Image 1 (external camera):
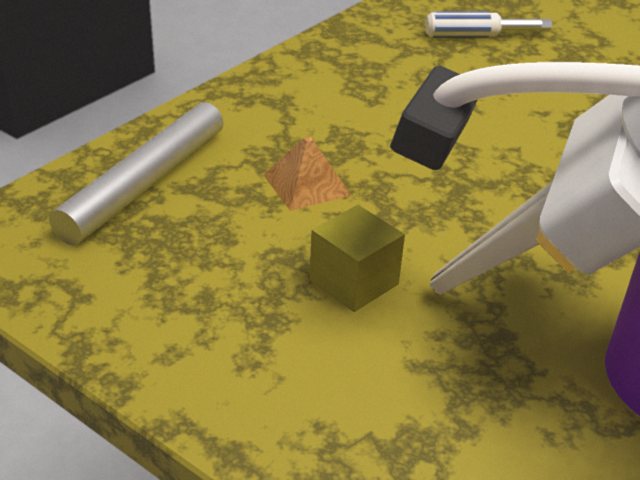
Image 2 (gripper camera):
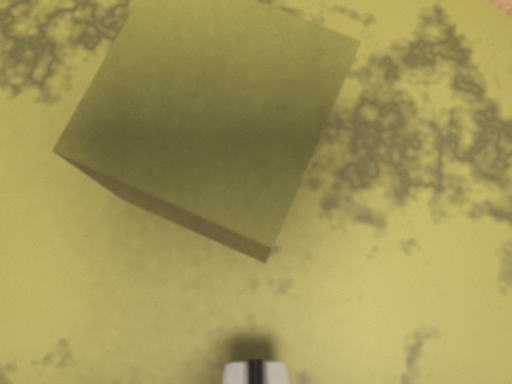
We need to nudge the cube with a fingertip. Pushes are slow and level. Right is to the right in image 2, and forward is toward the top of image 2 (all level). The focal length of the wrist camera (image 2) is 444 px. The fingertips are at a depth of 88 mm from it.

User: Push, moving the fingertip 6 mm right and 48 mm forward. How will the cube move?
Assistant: It slides, and turns counterclockwise by about 35° (seen from above).
